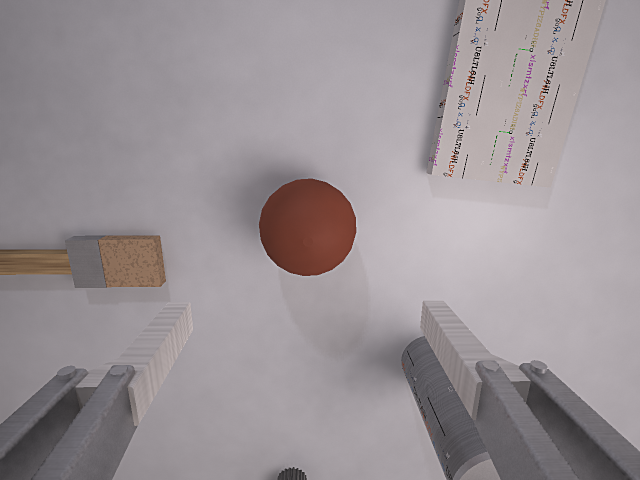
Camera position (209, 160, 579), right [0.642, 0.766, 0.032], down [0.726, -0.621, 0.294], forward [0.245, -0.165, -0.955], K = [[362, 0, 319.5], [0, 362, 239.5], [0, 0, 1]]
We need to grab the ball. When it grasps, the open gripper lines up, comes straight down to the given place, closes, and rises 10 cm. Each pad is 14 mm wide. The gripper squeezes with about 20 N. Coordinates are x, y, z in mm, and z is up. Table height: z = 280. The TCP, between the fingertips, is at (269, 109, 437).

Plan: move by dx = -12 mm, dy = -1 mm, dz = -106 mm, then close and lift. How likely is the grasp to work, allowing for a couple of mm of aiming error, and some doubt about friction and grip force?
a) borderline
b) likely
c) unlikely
a

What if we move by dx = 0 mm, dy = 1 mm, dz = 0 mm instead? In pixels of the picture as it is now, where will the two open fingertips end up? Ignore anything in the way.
(193, 315) and (423, 313)

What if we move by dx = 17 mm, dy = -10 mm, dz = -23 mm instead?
(216, 327) and (411, 325)
